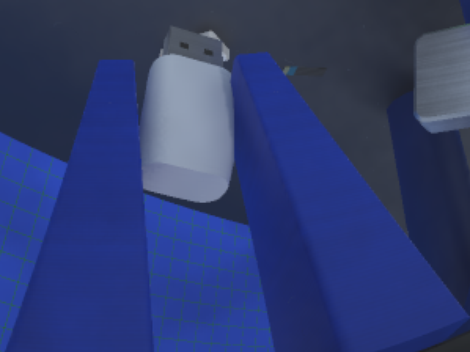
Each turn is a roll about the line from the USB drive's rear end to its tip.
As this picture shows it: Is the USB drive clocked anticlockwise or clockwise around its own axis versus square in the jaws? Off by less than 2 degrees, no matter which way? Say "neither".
clockwise

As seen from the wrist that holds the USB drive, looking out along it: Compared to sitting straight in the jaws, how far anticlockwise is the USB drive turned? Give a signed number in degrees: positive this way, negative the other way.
-16.6

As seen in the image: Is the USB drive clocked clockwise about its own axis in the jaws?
yes

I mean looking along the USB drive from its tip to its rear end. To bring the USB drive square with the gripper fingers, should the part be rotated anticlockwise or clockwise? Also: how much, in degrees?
clockwise, 16.6 degrees
